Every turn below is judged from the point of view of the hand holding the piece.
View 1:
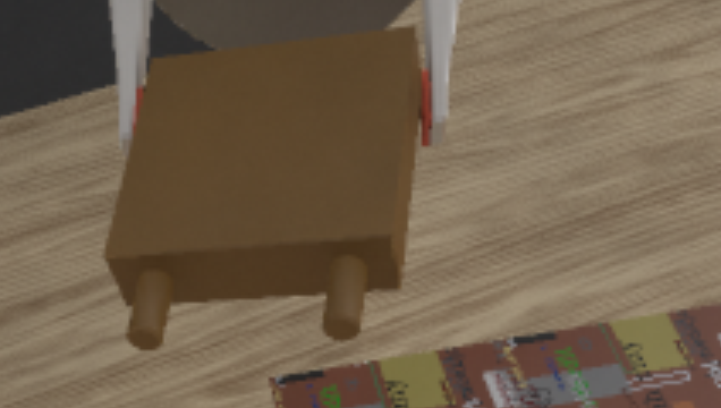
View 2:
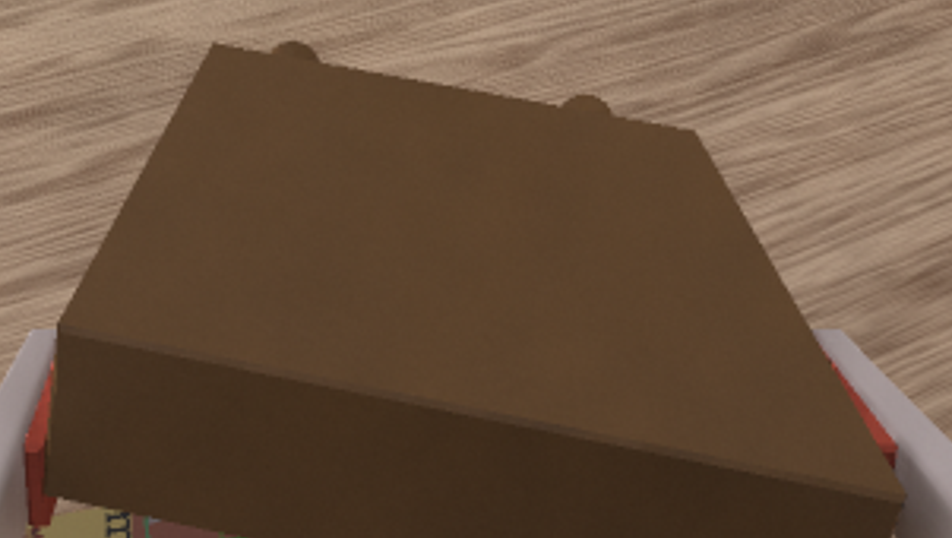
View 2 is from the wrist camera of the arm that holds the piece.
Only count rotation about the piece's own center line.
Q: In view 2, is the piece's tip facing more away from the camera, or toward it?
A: Away
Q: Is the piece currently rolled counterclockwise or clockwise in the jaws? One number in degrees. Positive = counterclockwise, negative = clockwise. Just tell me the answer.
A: -9
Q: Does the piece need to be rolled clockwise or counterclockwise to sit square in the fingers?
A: Counterclockwise
